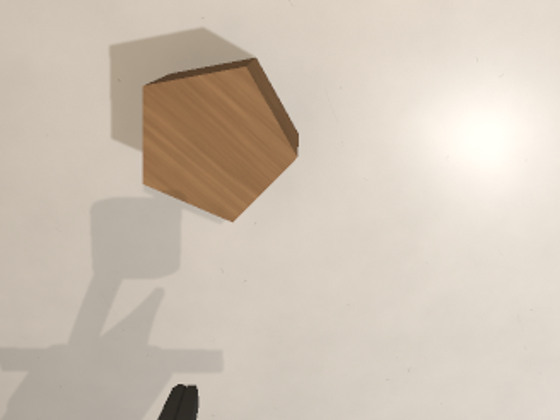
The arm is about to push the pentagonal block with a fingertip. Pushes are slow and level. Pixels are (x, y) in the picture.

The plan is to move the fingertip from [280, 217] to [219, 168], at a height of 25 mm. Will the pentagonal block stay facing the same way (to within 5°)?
No
